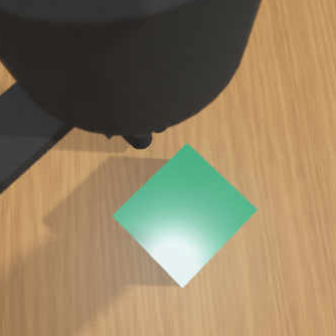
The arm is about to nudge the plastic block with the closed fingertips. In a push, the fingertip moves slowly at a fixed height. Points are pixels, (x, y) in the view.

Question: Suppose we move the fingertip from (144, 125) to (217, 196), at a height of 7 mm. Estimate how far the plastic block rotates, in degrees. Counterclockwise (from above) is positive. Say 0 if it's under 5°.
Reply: -45
